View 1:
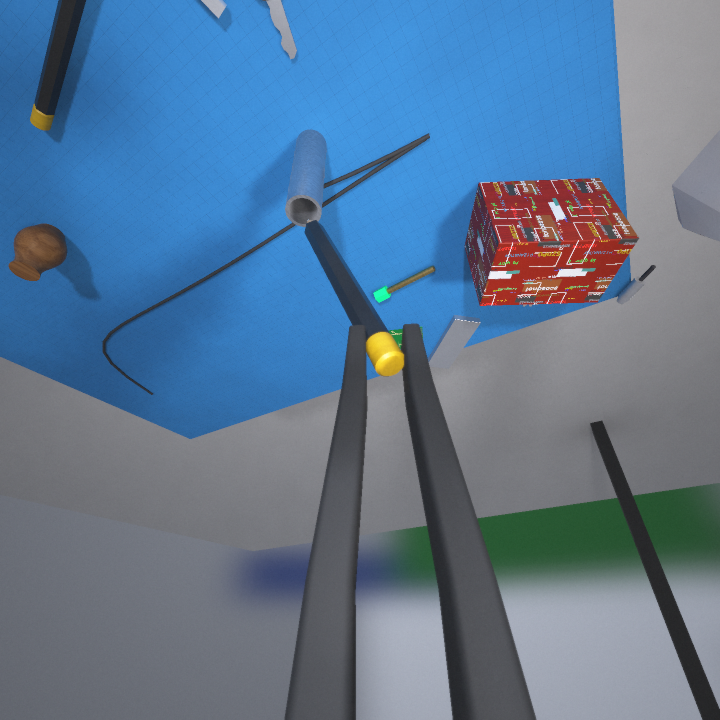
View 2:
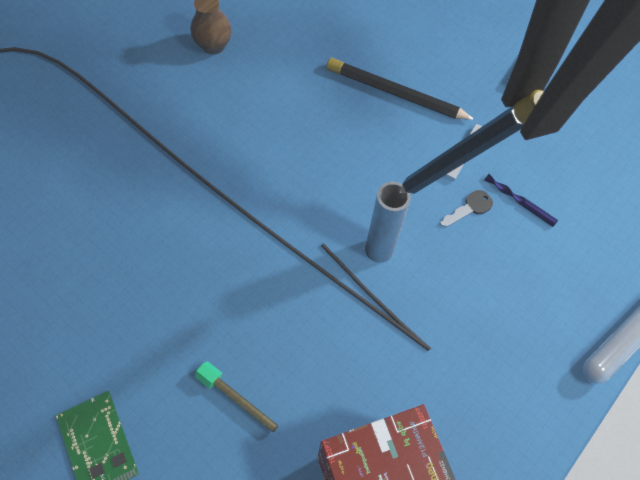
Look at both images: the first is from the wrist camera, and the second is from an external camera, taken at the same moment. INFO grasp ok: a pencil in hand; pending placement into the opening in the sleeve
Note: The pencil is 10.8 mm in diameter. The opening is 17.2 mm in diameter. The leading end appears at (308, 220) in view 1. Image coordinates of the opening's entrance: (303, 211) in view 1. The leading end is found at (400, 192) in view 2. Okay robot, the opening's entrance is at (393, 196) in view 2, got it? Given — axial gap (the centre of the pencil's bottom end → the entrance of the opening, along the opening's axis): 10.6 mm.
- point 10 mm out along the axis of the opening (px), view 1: (302, 221)
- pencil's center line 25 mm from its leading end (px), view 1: (318, 238)
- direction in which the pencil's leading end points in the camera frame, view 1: [-0.30, -0.62, 0.72]
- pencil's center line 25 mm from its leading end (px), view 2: (420, 179)
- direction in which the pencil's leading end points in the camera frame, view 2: [-0.33, 0.22, 0.92]
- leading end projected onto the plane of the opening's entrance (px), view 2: (397, 200)
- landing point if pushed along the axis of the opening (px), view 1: (309, 209)

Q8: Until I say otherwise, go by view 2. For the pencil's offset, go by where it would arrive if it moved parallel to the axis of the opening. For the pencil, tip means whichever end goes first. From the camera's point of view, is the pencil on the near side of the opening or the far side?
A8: The near side.

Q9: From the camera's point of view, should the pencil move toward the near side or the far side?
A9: Toward the far side.

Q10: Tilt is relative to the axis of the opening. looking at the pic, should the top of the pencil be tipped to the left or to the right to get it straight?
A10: left

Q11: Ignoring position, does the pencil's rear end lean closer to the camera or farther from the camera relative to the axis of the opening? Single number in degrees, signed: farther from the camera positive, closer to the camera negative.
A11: -7

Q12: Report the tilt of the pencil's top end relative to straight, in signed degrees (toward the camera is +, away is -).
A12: +7°

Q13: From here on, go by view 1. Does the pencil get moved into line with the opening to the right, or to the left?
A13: left

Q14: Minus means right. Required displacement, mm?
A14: 4 mm
